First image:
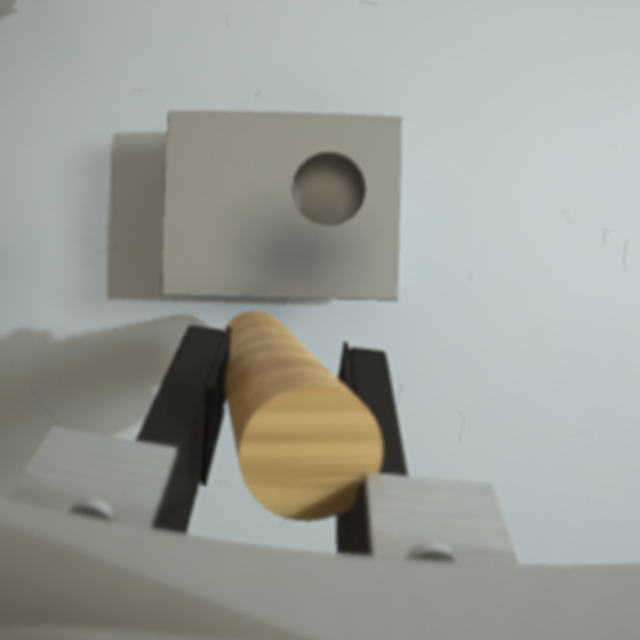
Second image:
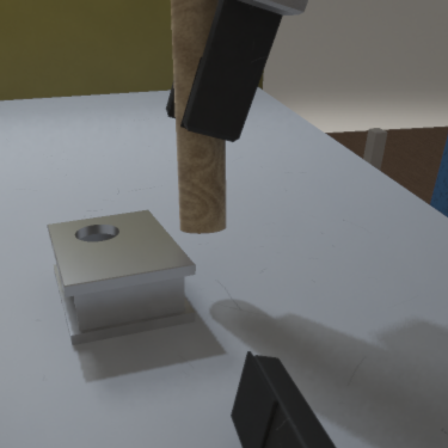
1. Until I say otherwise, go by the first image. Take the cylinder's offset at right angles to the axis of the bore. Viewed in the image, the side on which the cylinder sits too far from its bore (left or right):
Left
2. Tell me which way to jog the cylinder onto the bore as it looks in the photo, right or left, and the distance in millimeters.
Right, 19.0 millimeters
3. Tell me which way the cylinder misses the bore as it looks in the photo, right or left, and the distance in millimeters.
Left, 19.0 millimeters
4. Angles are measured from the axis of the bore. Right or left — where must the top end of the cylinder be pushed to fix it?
It must be pushed to the left.
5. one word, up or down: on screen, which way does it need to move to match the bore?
up
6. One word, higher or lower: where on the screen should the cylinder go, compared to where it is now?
higher
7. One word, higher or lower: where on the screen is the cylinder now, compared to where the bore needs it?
lower
